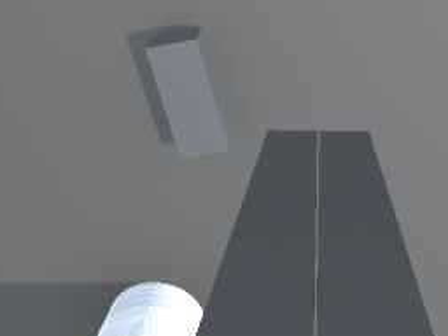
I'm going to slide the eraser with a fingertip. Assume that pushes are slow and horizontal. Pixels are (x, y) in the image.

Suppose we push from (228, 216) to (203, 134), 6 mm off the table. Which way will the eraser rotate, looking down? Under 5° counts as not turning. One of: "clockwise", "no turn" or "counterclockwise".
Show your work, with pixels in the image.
In the image, it goes mostly up.
The center of mass is at (190, 93).
The push's line passes through the center of mass.
Pushing up, through the center of mass, slides it with almost no turn.
Answer: no turn
